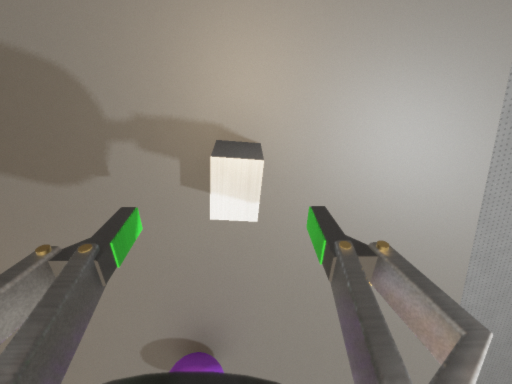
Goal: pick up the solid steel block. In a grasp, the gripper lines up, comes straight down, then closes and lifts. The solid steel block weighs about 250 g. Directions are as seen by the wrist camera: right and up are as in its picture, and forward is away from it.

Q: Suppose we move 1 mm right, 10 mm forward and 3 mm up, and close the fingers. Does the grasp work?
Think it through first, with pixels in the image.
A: Open fingertips: (150, 211) and (305, 210)
Their height above the table: 34 mm
Way in: clear.
Between the pads: nothing. They close 3 mm short of it.
Answer: No
